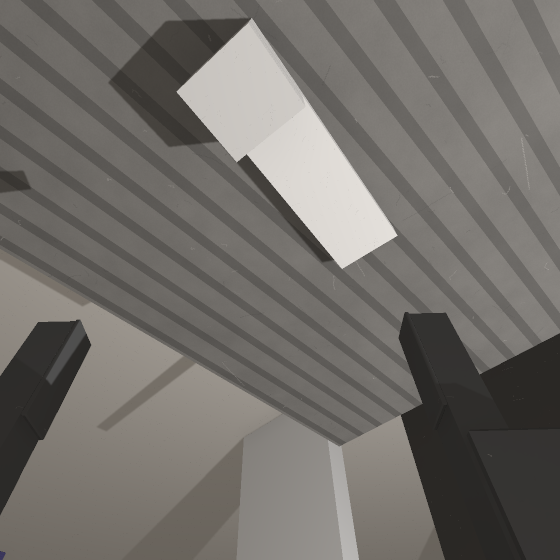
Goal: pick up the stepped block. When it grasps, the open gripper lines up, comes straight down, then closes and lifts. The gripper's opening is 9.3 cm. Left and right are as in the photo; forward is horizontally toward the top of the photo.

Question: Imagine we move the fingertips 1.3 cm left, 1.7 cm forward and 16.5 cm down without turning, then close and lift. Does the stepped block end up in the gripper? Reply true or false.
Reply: false

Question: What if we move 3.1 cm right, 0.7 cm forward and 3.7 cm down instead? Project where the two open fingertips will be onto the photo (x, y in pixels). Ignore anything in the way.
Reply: (206, 245) and (461, 240)

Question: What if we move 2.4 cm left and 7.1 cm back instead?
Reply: (79, 460) and (309, 454)
